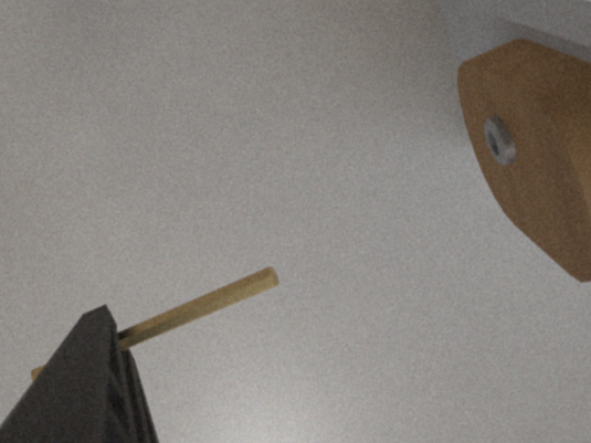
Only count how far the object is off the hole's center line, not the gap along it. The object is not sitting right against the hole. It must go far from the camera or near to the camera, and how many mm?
Far from the camera, by 7.7 mm.
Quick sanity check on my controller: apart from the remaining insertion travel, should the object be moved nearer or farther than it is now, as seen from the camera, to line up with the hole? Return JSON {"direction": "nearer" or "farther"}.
{"direction": "farther"}
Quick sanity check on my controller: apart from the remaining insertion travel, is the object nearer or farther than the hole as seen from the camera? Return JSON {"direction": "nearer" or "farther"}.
{"direction": "nearer"}
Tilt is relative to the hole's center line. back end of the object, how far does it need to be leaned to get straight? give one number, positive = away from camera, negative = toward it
-16.6°
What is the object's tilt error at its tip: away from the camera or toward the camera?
The tip is off by 16.6° toward the camera.
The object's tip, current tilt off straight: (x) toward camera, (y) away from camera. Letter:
x
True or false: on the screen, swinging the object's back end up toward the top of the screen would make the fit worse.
False
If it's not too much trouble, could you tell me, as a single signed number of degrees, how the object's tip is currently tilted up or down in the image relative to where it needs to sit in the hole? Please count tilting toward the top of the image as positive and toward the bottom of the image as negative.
+1.7°
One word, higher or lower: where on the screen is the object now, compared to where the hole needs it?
lower
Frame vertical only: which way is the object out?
Toward the bottom
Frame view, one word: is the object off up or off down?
down
